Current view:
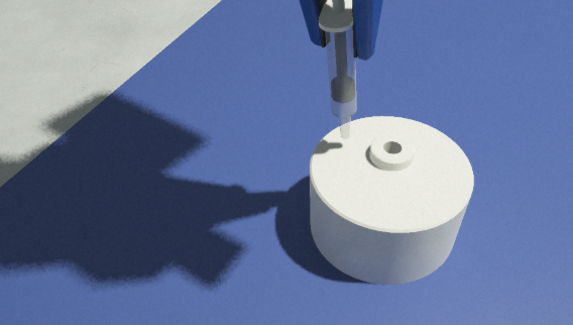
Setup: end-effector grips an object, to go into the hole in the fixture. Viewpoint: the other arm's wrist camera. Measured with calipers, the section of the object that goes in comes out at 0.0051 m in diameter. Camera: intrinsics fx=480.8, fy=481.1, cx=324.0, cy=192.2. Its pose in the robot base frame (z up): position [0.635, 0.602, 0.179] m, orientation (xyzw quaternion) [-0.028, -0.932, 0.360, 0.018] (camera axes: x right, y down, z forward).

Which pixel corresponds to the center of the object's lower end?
[345, 135]

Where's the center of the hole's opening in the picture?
[392, 147]

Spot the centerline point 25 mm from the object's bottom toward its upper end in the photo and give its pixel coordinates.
[343, 91]

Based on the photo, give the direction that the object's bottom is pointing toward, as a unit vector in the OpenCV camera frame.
[0.07, 0.60, 0.80]

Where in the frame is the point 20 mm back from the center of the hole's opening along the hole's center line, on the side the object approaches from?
[398, 109]

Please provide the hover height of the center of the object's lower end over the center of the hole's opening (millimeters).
1.2

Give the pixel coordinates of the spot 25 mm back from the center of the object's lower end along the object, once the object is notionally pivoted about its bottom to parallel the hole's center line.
[348, 87]

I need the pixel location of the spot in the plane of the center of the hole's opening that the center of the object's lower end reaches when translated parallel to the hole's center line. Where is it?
[345, 137]

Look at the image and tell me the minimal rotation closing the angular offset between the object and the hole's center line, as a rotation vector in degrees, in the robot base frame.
[5, -5, 0]

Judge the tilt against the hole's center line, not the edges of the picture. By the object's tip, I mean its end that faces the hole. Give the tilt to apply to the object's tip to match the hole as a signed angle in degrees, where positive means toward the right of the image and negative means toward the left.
-4°

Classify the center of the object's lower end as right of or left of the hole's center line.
Left

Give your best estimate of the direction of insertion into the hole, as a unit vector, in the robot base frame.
[0.00, 0.00, -1.00]

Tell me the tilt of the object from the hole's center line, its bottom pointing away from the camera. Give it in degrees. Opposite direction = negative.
6

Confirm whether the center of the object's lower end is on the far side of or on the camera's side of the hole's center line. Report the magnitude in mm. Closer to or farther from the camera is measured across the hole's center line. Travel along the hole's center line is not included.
3.2 mm to the far side

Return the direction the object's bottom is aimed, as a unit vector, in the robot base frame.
[-0.09, -0.09, -0.99]
